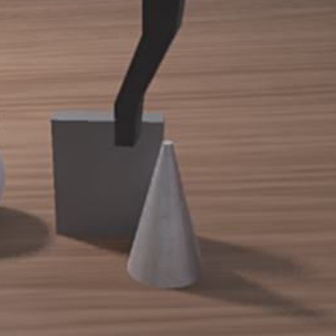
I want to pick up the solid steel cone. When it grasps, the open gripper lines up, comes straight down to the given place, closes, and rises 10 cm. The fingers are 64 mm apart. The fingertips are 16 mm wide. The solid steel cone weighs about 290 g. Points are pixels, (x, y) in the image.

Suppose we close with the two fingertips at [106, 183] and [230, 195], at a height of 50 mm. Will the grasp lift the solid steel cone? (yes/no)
yes
